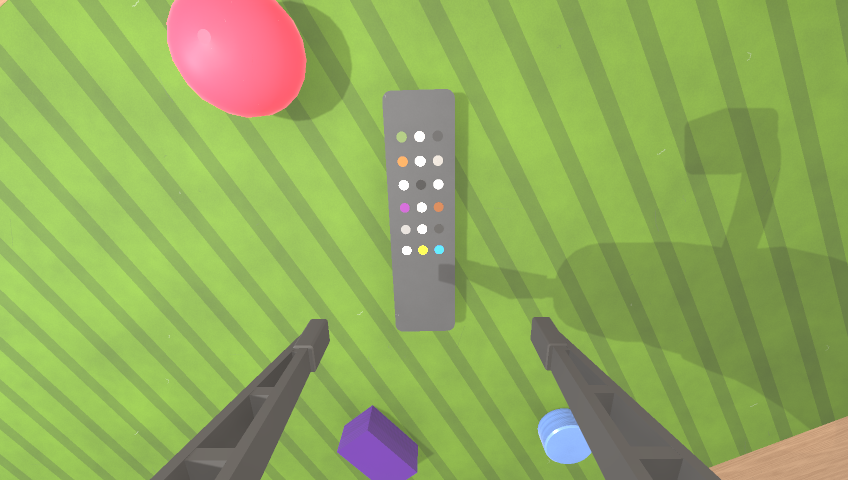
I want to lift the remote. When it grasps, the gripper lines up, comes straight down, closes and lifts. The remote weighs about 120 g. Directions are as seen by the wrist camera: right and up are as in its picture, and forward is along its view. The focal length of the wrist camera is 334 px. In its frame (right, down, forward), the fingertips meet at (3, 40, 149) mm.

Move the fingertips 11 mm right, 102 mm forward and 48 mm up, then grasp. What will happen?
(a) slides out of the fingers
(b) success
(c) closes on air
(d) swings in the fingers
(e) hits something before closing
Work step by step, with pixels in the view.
Open fingertips: (382, 229) and (502, 228)
Their height above the table: 9 mm
Way in: clear.
The fingers overlap it by 10 mm from their tips.
Width at the pads: 46 mm
Once gripped, the pads press on it head-on.
Weight: about 120 g
Center of mass: (422, 220), 6 mm horizontally from the middle of where it's gripped
The pads can hold that.
Answer: b
